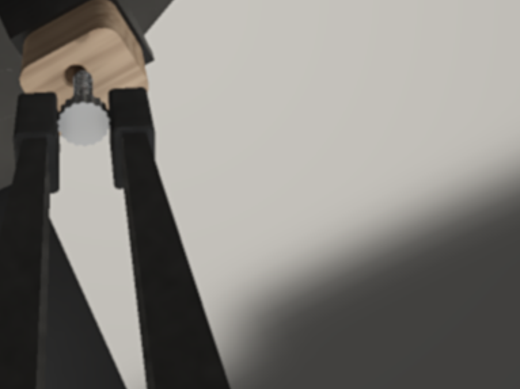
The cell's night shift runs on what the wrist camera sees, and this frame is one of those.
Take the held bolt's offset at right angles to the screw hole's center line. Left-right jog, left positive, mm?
2 mm

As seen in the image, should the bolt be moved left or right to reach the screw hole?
Left

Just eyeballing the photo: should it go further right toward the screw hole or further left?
It should go further left.

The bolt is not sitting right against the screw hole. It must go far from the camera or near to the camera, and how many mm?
Far from the camera, by 2 mm.

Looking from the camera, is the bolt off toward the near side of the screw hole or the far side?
Near side

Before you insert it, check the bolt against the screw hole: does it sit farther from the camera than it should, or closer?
Closer
